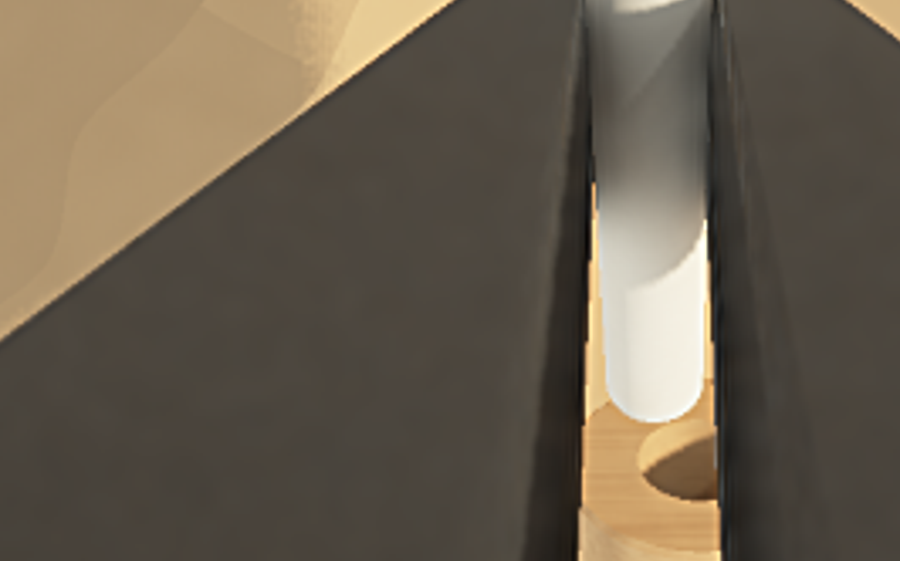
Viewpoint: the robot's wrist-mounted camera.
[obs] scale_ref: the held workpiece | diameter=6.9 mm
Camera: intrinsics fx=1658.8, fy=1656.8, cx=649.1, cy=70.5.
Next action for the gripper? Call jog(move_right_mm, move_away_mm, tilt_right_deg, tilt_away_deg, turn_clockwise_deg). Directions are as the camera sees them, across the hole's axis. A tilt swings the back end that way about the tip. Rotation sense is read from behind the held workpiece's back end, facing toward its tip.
jog(3.2, -2.8, 0, 20, 0)

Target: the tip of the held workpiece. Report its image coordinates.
[654, 379]

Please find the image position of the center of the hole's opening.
[698, 459]

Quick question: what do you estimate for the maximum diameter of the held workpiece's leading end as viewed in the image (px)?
96 px

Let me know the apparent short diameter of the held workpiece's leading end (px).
83 px

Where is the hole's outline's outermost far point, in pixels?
[698, 419]

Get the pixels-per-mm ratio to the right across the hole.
14.0

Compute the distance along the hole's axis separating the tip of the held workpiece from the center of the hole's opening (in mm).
4.9 mm

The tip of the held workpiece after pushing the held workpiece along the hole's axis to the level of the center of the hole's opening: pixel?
[654, 432]

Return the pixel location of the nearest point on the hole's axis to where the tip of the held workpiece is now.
[699, 405]
